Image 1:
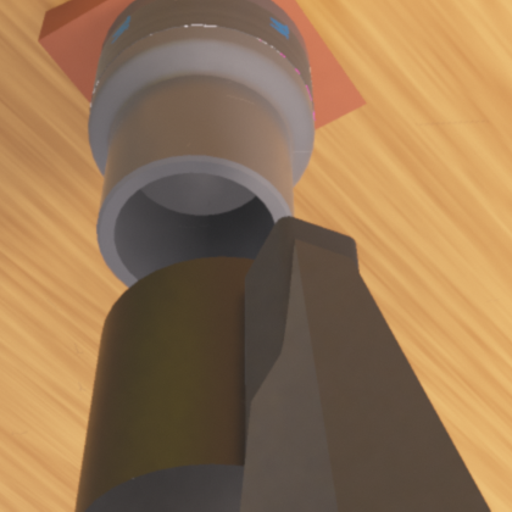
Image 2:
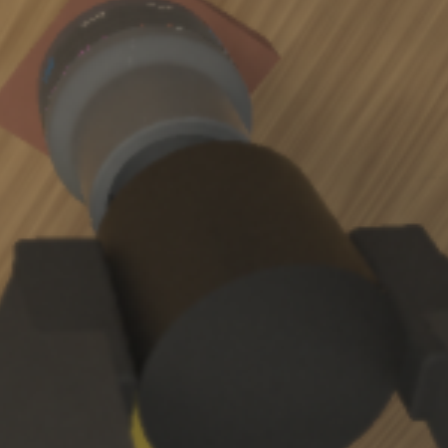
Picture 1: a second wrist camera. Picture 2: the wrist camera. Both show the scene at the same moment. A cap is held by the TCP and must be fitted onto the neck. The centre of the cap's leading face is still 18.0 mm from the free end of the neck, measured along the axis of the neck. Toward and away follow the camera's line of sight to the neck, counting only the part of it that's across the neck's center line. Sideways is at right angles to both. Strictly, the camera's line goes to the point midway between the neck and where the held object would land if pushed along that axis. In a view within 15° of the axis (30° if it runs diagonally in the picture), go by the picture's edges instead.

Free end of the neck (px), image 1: [195, 238]
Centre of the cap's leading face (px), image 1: [226, 348]
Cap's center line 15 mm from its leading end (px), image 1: [221, 456]
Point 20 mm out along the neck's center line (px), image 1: [189, 355]
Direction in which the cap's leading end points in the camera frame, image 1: [0.02, -0.61, 0.80]
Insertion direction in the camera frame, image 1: [0.01, -0.58, 0.81]
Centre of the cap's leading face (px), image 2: [209, 244]
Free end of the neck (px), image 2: [181, 201]
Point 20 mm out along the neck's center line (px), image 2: [214, 282]
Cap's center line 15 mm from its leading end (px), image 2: [243, 315]
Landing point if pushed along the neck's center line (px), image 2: [179, 174]
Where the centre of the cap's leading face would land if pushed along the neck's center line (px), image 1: [228, 245]
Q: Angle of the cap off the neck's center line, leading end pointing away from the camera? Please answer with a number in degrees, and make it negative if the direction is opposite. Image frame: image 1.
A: -2
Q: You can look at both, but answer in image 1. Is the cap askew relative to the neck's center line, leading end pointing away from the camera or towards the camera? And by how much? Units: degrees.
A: 2° towards
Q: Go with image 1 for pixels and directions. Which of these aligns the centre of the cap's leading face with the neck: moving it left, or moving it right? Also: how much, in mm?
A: 4.0 mm left
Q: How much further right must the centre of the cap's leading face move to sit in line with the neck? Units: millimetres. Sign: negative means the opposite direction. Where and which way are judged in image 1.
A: -4.0
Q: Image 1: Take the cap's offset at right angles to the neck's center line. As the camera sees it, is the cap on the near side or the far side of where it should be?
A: the far side
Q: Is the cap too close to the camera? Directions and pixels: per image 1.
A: No.
